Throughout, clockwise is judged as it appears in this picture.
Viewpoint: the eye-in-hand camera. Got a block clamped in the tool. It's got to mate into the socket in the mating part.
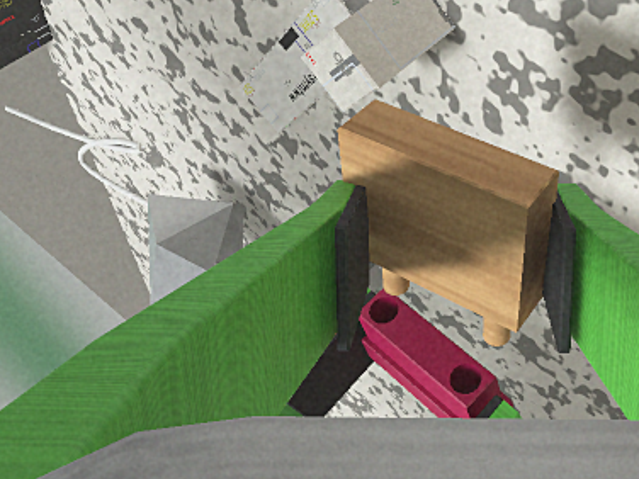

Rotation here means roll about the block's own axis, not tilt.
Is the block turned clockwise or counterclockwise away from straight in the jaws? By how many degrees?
Clockwise, 32°
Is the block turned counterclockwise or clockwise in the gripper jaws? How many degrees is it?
Clockwise, 32°
